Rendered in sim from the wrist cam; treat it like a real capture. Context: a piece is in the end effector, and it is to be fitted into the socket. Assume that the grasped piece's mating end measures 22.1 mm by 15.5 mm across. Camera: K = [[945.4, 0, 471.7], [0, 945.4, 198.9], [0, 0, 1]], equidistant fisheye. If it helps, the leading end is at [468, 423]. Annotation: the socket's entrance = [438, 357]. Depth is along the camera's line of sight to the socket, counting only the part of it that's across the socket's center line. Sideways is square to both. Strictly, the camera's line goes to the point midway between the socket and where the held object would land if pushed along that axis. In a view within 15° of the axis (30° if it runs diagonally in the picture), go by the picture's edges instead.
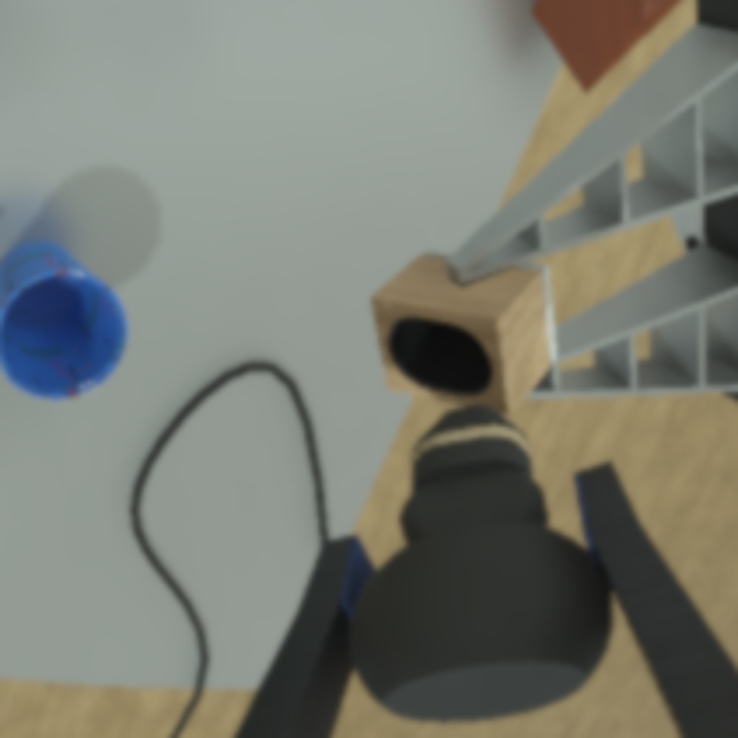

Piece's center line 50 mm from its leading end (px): [479, 615]
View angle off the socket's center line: 45.5°
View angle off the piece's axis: 36.8°
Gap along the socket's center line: 4.5 mm
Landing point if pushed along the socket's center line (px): [479, 410]
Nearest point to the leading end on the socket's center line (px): [426, 369]
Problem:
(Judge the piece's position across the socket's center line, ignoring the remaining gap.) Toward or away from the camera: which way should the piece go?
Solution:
Toward the camera
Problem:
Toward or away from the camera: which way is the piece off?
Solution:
Away from the camera
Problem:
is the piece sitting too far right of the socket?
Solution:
yes
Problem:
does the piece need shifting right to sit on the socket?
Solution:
no
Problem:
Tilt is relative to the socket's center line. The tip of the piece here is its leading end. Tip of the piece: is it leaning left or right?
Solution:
Left.
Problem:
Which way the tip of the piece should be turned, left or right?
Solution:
It should be turned to the right.
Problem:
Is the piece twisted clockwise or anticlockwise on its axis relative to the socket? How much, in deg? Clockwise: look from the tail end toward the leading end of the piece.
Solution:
Anticlockwise, 4.5°
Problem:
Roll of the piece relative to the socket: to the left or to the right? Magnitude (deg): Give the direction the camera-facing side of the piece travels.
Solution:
Left, 4.5°
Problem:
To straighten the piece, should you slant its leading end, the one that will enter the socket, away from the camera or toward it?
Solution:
toward
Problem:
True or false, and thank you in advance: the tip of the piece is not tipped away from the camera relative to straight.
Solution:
False
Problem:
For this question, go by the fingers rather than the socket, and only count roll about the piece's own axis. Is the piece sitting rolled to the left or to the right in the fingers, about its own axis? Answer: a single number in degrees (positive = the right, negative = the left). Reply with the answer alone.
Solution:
8.0
